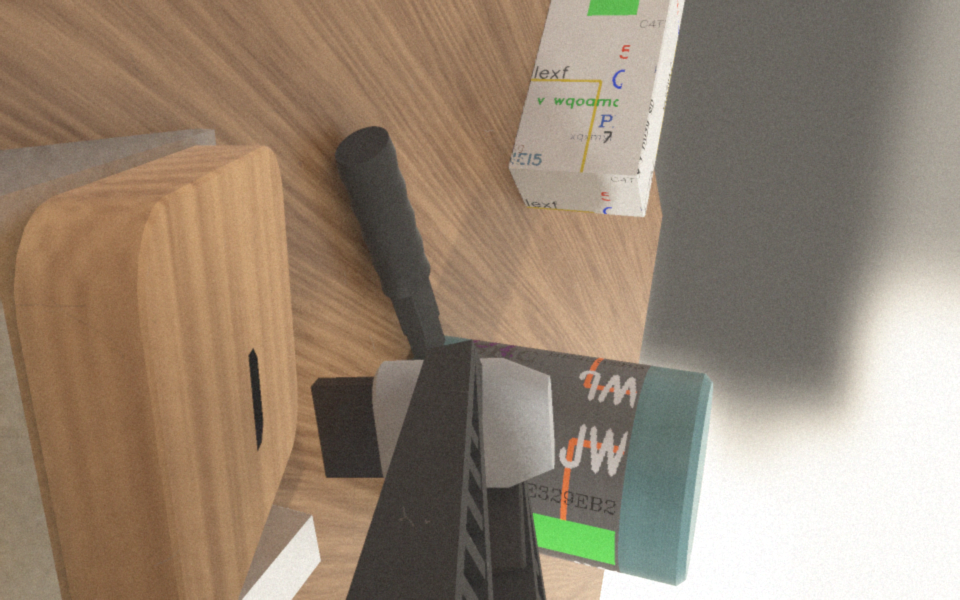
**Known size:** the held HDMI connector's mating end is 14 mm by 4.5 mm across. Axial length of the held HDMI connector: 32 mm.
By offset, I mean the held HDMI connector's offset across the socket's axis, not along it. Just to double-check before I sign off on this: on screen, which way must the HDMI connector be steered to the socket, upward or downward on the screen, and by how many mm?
Upward, 4.0 mm
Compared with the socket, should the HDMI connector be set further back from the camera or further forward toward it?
Further forward
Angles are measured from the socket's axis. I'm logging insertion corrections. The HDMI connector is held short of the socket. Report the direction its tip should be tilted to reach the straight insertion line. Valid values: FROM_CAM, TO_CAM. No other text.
TO_CAM
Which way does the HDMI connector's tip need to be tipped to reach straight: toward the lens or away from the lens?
Toward the lens, by 13°.
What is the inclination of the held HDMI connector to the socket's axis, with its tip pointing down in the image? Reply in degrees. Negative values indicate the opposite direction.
0
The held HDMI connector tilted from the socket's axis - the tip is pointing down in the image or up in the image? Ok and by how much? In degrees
0°
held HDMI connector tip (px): [322, 425]
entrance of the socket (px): [256, 397]
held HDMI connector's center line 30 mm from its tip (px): [538, 422]
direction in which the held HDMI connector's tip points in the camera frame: [-0.99, 0.04, 0.16]
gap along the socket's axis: 8.7 mm
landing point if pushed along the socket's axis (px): [259, 426]
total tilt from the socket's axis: 13°
